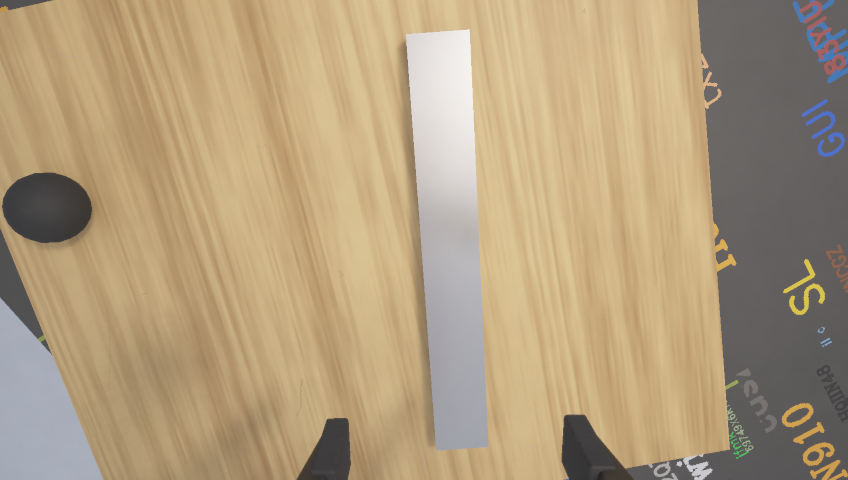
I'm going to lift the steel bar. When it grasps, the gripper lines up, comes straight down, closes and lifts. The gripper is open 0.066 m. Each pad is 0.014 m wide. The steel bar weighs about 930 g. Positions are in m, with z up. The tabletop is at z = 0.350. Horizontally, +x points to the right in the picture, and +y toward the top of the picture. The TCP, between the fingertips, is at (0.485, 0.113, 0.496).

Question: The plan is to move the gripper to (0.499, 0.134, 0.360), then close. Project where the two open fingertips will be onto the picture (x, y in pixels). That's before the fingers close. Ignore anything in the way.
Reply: (407, 261) and (522, 259)

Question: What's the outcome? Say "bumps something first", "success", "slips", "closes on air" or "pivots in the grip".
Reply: success

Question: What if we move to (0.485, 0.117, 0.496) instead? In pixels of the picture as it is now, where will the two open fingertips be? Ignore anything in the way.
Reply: (349, 431) and (562, 427)

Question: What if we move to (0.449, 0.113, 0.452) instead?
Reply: (277, 372) and (442, 369)
